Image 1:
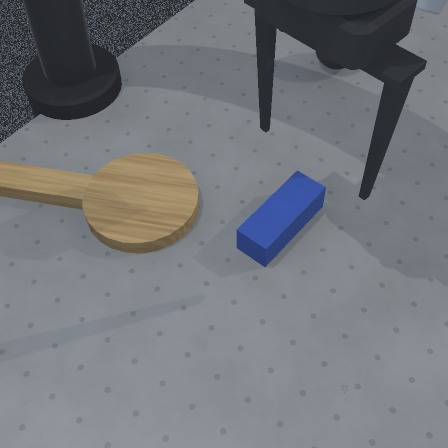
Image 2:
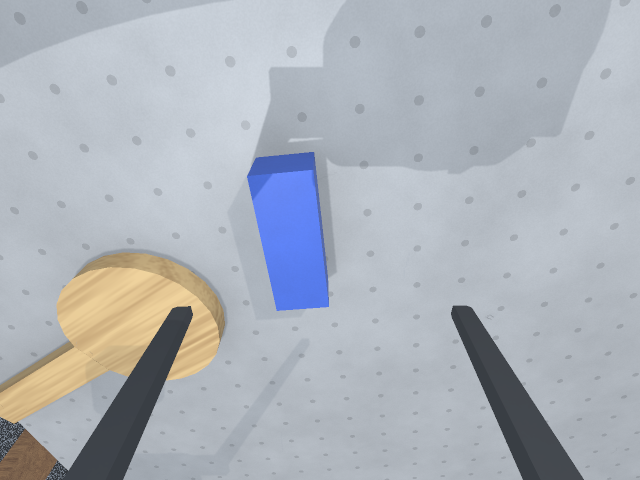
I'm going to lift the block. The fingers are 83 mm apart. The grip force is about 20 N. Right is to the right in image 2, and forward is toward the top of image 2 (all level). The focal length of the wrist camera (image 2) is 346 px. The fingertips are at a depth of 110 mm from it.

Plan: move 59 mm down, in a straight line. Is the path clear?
Yes

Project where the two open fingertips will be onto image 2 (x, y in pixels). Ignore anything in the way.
(232, 222) and (410, 221)

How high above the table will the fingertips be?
18 mm

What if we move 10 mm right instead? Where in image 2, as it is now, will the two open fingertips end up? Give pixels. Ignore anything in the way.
(224, 311) and (484, 310)

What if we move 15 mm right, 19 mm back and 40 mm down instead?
(261, 279) and (448, 278)

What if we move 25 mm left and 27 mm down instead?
(150, 261) and (365, 261)

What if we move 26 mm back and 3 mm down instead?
(208, 358) and (435, 357)
